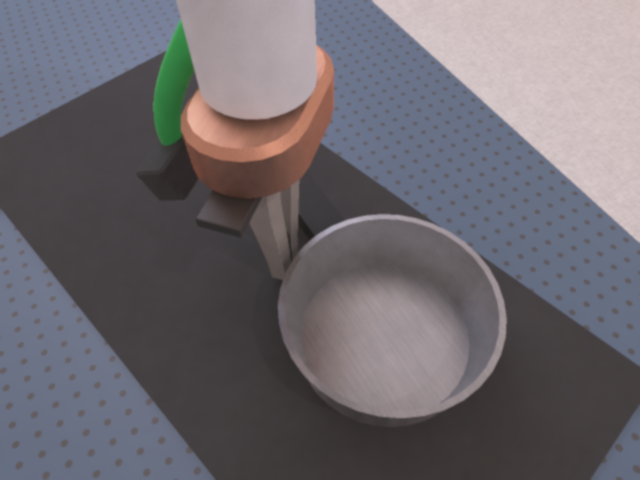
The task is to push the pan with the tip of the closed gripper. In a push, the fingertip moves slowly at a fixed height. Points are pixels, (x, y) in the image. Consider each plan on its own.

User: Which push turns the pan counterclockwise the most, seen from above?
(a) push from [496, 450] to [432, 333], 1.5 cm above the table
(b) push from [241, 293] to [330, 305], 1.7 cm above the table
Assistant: (a)

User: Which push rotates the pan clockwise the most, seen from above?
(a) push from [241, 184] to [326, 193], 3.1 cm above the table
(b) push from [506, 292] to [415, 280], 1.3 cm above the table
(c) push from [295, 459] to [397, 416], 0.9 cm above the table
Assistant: (a)
